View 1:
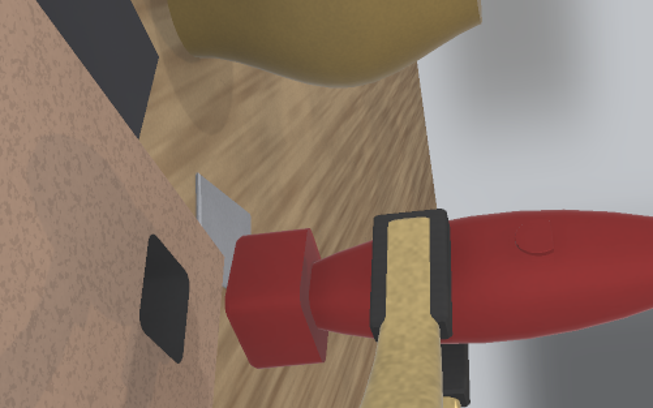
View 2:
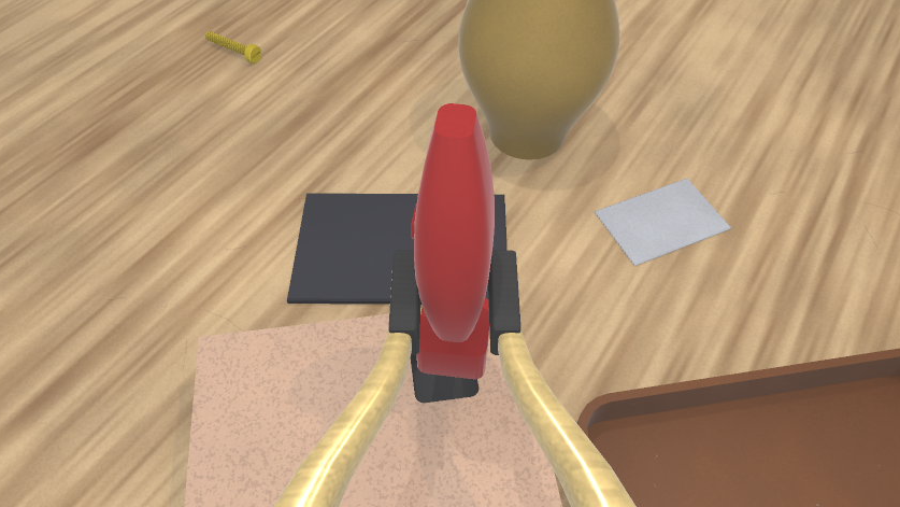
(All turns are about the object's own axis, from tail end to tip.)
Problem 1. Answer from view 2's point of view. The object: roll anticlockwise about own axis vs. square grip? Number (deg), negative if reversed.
-8
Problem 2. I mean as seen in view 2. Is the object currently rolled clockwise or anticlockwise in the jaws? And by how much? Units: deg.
Clockwise, 8 deg
